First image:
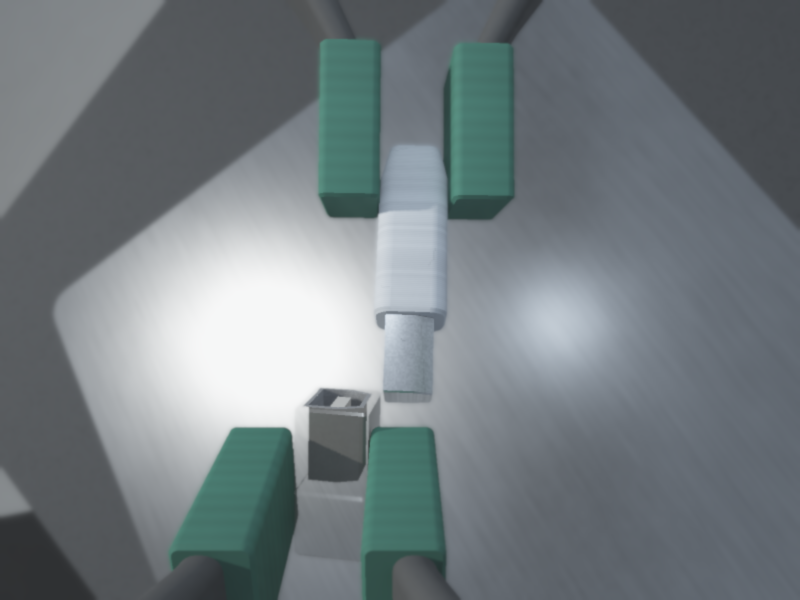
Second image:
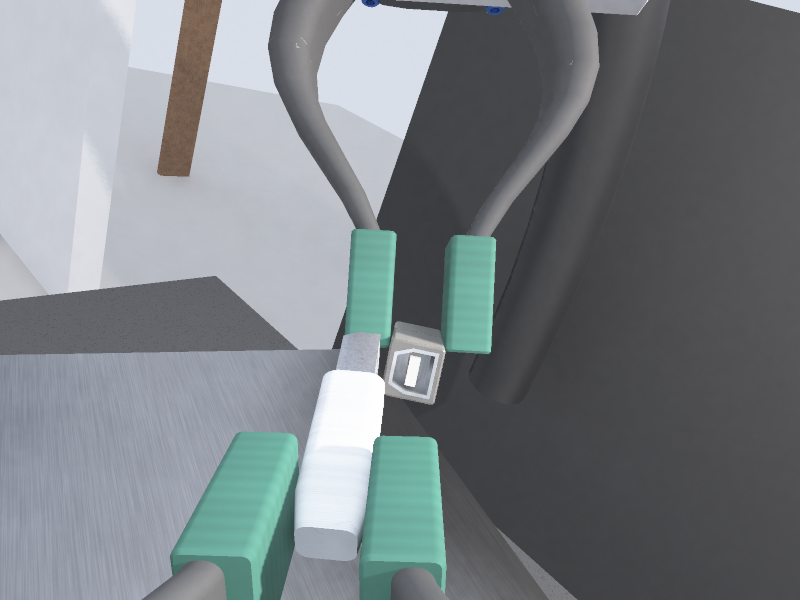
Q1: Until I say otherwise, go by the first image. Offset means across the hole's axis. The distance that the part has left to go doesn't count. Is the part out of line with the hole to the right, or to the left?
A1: right
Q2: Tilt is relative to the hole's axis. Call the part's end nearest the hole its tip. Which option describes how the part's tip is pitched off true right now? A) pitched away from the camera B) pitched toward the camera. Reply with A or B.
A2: B
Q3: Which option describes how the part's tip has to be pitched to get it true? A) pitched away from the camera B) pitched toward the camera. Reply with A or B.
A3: A
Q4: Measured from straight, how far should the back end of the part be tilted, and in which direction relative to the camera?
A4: 30°, toward the camera
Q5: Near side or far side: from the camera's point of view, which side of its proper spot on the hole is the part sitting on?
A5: Near side
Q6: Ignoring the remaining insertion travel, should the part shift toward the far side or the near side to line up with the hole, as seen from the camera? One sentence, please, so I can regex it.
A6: It should shift toward the far side.
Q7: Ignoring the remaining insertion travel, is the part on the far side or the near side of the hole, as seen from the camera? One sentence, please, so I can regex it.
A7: It is on the near side.
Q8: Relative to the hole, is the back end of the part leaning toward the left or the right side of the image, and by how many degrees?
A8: Toward the right side, 2 degrees
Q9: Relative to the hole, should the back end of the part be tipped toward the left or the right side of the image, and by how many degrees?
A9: Toward the left side, 2 degrees
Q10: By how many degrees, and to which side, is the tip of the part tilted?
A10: 2° to the left
